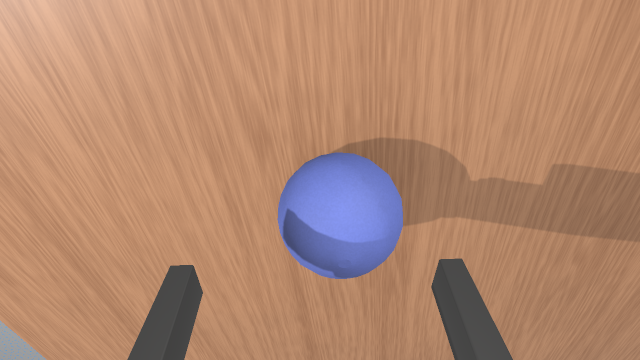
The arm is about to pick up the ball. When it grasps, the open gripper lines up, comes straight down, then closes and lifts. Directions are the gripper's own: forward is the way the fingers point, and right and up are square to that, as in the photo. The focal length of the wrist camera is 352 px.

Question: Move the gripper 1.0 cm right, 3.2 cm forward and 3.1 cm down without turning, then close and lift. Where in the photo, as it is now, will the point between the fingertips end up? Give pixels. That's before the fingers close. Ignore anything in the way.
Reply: (340, 259)

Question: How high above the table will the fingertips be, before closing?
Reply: 3.1 cm

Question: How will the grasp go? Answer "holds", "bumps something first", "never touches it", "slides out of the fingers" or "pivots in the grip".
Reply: slides out of the fingers

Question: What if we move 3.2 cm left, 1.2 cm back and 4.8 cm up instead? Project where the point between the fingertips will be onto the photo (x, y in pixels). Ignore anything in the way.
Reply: (137, 167)

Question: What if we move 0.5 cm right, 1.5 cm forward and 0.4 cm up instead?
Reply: (333, 229)

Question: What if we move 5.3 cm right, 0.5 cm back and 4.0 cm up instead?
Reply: (560, 173)
